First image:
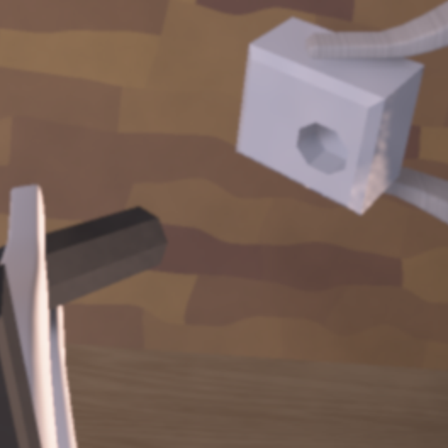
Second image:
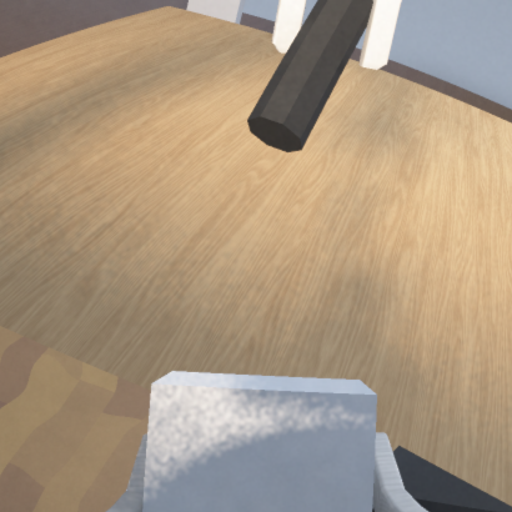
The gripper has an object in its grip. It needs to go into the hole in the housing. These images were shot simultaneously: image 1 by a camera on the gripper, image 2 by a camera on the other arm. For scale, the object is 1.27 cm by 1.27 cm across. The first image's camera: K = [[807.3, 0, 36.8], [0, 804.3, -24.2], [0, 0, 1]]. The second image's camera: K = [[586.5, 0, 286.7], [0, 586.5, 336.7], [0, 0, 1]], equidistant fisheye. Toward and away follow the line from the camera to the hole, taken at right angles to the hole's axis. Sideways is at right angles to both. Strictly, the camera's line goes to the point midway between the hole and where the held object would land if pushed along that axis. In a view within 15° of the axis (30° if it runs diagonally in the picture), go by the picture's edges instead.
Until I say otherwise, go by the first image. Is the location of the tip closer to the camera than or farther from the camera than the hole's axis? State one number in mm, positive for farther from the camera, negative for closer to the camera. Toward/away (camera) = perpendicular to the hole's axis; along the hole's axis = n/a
7.7

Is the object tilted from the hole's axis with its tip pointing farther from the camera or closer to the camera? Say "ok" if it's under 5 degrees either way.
farther

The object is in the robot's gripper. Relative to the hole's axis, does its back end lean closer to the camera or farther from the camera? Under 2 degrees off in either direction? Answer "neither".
closer

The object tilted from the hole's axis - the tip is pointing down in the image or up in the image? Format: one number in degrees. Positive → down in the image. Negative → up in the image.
9

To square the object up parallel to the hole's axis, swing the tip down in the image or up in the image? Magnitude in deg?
up, 9 degrees
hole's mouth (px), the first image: (321, 148)
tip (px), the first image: (140, 238)
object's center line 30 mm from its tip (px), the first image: (53, 268)
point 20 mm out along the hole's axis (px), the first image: (279, 184)
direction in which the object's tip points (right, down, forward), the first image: [0.64, 0.06, 0.77]
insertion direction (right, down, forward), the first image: [0.72, -0.29, 0.63]
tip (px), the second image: (274, 135)
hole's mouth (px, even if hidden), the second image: (258, 383)
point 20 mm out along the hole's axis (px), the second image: (265, 270)
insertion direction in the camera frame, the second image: [-0.05, 0.98, -0.21]
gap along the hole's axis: 55.8 mm
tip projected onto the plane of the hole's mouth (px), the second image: (257, 391)
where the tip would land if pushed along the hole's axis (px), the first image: (276, 132)

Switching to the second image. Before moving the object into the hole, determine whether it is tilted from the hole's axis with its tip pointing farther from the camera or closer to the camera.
farther

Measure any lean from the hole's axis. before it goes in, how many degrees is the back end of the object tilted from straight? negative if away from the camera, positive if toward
+5°
